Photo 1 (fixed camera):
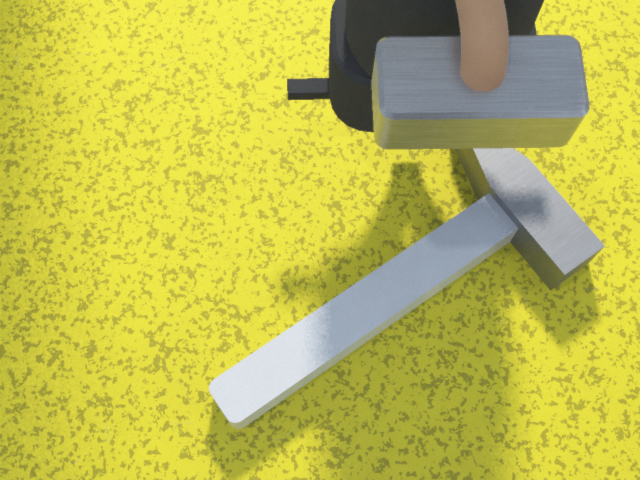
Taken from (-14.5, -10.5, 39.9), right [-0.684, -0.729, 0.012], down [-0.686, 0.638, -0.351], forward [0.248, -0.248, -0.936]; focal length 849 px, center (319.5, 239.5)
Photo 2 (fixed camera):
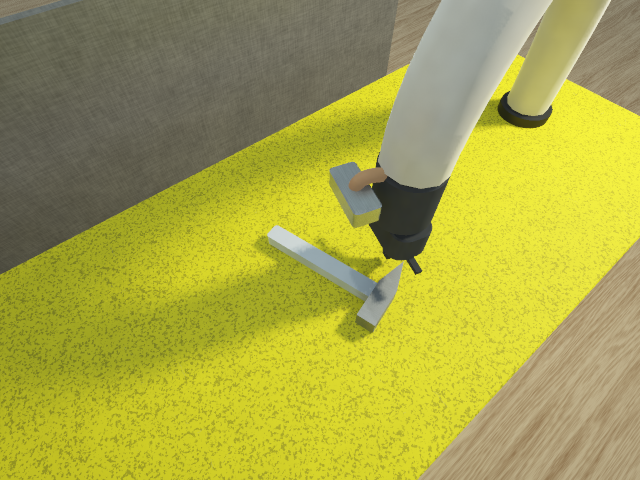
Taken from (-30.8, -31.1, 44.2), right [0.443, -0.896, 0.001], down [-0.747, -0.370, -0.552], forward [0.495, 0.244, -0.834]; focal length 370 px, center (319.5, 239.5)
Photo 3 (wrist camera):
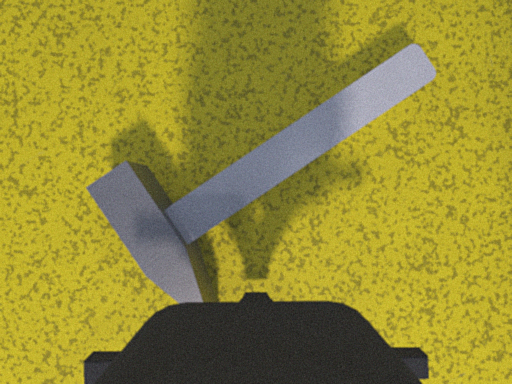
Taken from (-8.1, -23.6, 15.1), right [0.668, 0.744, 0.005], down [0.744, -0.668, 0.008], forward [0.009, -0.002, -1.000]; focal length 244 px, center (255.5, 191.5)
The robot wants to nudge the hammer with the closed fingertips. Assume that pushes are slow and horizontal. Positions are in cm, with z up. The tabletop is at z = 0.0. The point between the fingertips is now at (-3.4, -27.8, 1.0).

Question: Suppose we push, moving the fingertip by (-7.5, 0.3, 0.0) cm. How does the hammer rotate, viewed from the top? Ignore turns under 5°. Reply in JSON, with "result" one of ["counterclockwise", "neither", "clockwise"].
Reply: {"result": "counterclockwise"}

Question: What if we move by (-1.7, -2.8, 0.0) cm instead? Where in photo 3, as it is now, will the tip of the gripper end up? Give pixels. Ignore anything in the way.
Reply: (200, 308)

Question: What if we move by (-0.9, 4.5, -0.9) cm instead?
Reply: (301, 232)
